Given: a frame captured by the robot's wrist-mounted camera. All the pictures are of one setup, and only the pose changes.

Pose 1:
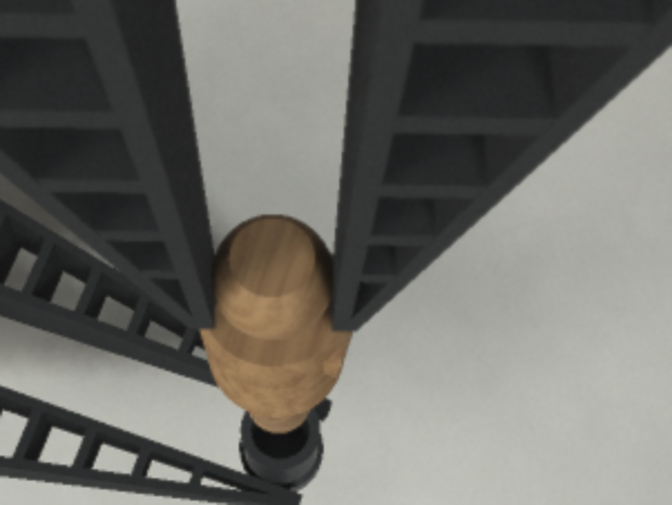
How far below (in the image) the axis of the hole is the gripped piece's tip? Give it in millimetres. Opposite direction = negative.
0.0
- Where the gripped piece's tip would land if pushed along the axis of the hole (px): (280, 429)

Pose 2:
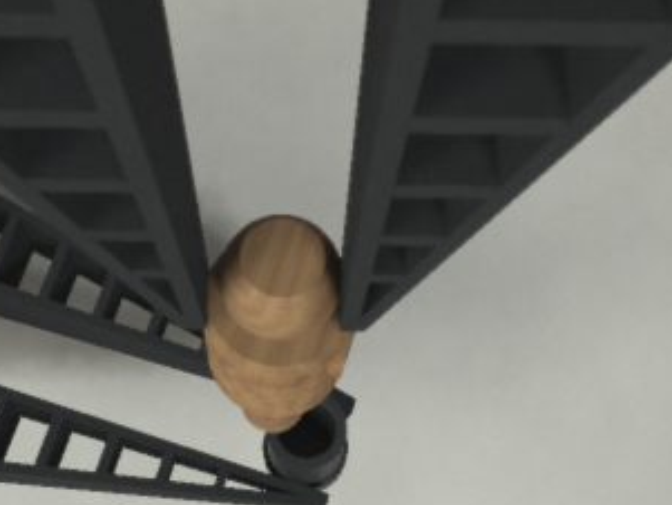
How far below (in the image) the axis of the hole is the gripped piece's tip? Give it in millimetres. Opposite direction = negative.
-0.7
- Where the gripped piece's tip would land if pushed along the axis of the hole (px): (274, 425)

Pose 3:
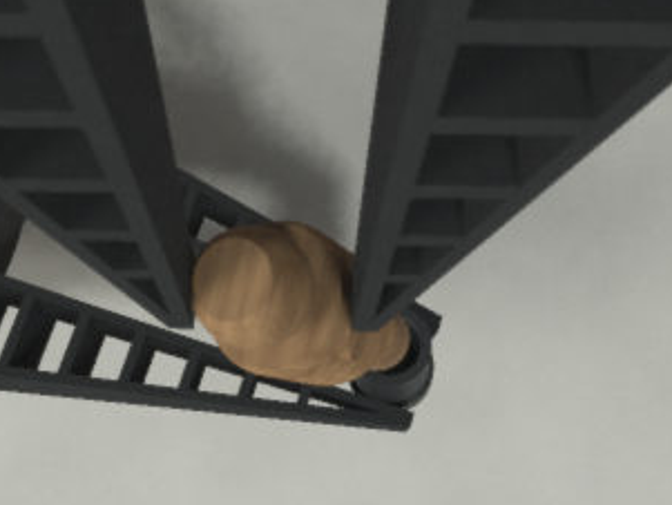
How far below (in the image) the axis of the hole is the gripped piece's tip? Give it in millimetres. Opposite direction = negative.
3.2
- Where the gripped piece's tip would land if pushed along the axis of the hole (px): (379, 356)

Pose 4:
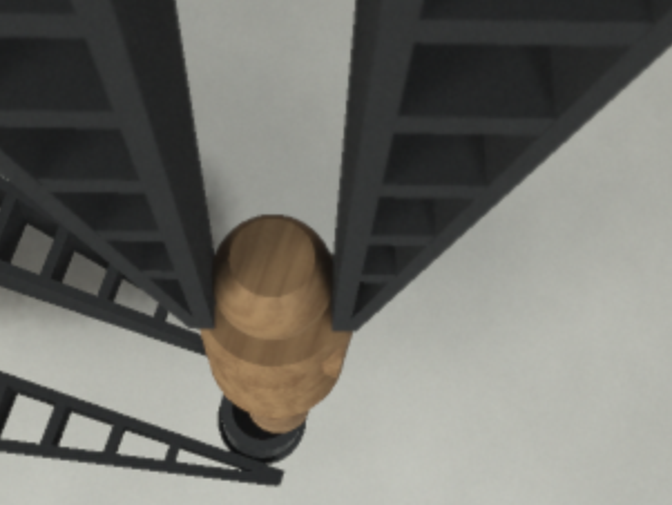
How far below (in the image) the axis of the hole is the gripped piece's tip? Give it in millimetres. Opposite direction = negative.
0.2
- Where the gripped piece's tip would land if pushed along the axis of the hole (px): (277, 408)

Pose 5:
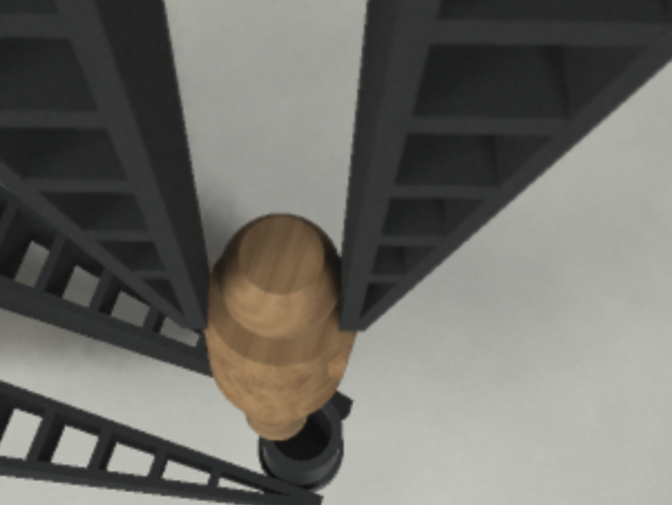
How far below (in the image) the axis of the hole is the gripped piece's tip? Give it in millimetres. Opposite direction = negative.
-0.4
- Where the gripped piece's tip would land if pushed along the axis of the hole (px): (277, 428)

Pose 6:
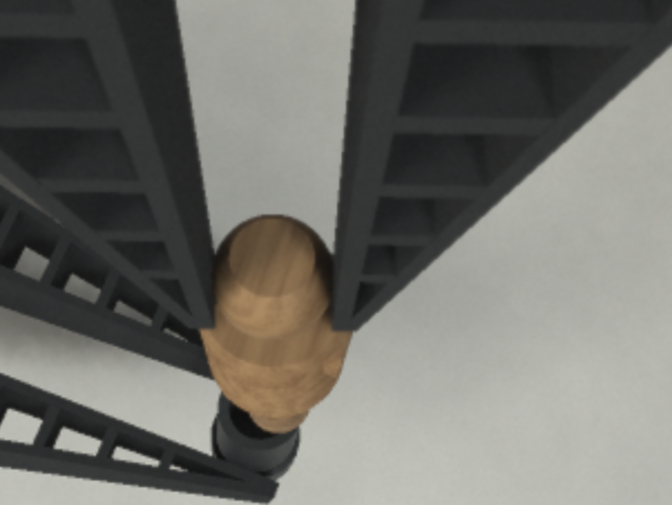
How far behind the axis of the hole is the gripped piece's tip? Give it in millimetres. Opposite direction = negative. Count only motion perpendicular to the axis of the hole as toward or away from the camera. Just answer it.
-1.3
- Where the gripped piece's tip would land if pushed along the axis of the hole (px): (275, 417)

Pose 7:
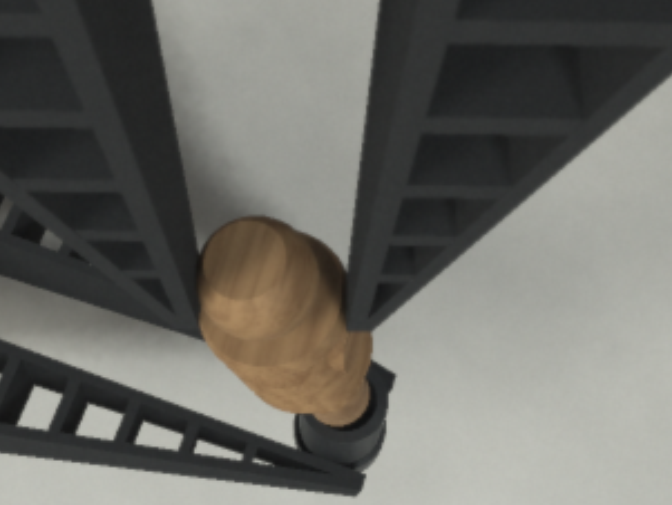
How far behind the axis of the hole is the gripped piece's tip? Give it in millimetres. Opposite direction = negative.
-0.5
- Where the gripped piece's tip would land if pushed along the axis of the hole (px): (337, 400)

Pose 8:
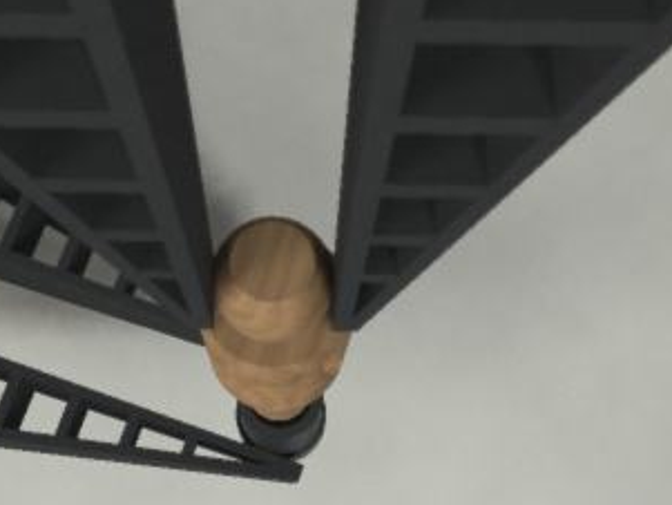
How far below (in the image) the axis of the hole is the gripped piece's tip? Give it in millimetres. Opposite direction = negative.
0.0
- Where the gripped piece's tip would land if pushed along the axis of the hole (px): (279, 395)
